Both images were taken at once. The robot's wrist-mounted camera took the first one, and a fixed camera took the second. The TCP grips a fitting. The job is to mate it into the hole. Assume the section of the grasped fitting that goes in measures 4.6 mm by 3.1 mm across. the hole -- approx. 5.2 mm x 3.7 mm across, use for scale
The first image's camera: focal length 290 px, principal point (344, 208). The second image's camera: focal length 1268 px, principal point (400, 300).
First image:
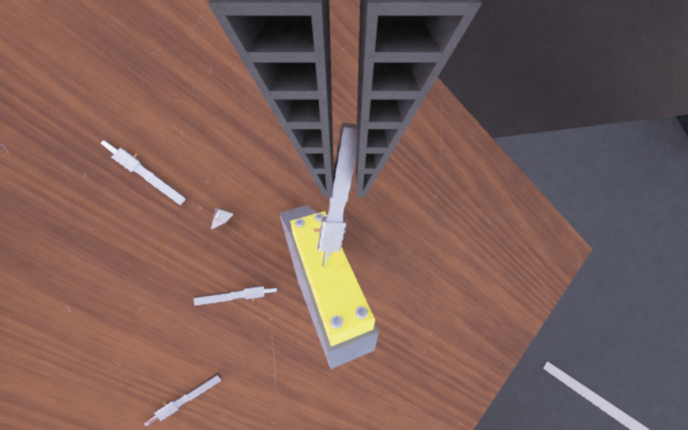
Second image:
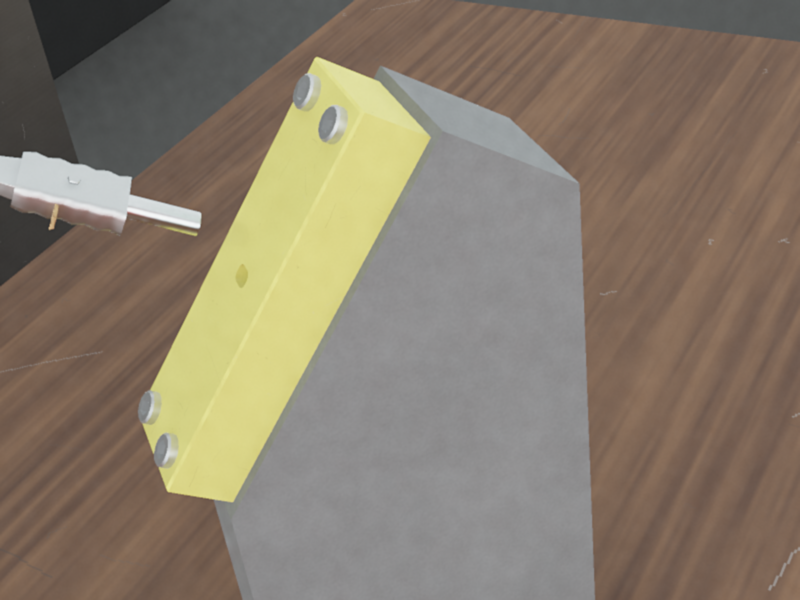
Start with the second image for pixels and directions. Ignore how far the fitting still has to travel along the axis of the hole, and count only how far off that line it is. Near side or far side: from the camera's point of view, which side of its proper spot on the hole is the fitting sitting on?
Near side

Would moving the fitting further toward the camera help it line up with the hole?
No

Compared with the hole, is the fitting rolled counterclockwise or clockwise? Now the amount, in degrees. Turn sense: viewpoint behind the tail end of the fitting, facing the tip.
14 degrees clockwise

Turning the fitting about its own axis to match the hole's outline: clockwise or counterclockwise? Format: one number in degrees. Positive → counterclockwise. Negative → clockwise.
+14

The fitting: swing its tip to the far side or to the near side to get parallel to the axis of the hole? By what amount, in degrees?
16 degrees to the far side

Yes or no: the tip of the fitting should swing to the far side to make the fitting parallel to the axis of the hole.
yes

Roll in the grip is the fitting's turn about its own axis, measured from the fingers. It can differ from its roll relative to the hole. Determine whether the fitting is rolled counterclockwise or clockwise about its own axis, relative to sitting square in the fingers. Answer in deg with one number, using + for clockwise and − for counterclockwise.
-9
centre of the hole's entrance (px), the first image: (326, 264)
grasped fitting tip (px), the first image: (325, 265)
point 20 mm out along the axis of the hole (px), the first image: (324, 245)
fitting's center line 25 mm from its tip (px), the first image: (332, 230)
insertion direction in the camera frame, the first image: [0.00, 0.68, 0.73]
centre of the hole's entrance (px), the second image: (241, 276)
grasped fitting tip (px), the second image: (198, 224)
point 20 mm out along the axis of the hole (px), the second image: (144, 249)
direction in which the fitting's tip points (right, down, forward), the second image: [0.93, 0.22, 0.30]
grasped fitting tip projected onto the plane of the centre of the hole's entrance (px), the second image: (265, 244)
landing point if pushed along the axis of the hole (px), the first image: (326, 278)
